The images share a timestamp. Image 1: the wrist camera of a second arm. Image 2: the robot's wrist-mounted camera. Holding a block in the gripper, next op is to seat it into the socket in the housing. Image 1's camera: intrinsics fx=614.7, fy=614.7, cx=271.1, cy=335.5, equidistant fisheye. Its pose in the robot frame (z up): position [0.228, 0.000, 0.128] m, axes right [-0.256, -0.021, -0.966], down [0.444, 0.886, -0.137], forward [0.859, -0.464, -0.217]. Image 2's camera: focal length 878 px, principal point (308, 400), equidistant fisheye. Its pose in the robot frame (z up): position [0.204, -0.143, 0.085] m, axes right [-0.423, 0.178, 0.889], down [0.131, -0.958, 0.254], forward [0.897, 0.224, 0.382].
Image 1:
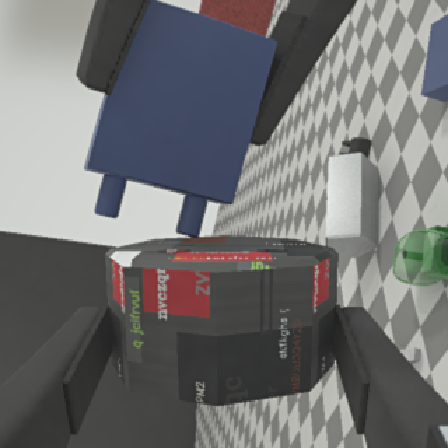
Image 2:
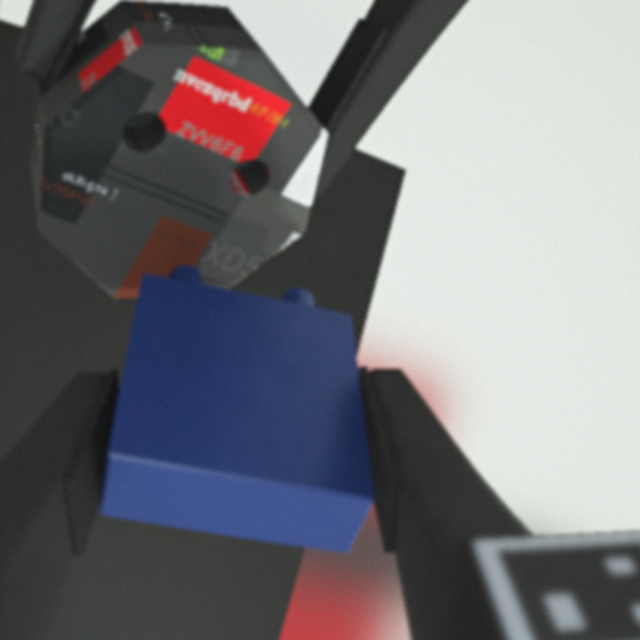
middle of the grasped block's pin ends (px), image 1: (146, 226)
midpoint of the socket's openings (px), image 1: (223, 250)
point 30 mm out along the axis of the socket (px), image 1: (223, 108)
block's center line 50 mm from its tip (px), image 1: (200, 33)
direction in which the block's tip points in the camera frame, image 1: [-0.25, 0.96, 0.14]
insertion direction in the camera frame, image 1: [-0.01, 0.96, 0.27]
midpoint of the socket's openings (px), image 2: (199, 155)
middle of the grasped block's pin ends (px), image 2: (241, 288)
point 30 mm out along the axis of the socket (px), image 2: (244, 250)
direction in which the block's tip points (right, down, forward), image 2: [-0.04, -0.66, 0.75]
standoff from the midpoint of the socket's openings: 3.6 mm
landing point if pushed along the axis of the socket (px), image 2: (236, 277)
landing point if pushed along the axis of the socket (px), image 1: (146, 241)

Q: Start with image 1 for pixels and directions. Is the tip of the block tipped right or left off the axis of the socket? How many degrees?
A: left, 15°

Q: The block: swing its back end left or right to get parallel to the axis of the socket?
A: left

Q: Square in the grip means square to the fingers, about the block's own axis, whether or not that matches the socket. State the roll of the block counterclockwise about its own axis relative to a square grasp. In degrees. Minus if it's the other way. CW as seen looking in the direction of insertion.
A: -15

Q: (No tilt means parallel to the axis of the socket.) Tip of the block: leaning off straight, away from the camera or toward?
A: Toward

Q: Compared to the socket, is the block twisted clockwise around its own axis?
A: no

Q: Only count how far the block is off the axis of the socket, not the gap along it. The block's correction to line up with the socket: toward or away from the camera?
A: Toward

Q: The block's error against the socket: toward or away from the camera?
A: Away

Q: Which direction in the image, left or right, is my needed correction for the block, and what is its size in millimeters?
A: Right, 17.3 mm
